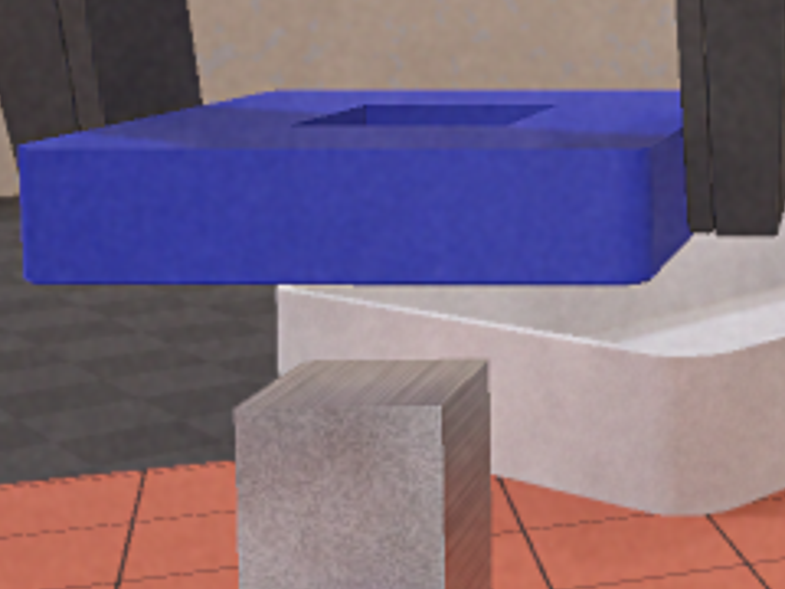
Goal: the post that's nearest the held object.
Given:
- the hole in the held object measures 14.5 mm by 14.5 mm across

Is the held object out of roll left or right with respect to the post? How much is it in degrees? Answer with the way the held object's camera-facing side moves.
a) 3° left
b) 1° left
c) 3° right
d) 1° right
a

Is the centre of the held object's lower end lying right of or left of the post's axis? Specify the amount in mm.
right, 4.3 mm

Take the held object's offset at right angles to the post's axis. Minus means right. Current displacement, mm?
-4.3 mm

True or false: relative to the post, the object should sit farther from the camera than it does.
False

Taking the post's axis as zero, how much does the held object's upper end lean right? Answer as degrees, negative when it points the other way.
0

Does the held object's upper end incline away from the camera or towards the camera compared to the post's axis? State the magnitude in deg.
towards, 1°

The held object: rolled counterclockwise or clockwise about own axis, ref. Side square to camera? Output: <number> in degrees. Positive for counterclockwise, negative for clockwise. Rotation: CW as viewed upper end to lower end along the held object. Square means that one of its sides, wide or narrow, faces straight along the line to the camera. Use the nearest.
-18

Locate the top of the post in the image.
(369, 381)

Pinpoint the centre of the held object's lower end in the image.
(433, 230)

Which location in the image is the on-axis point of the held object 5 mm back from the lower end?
(431, 160)

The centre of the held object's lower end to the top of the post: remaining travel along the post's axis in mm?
8.7 mm

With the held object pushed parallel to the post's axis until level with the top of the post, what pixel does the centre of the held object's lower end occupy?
(435, 350)
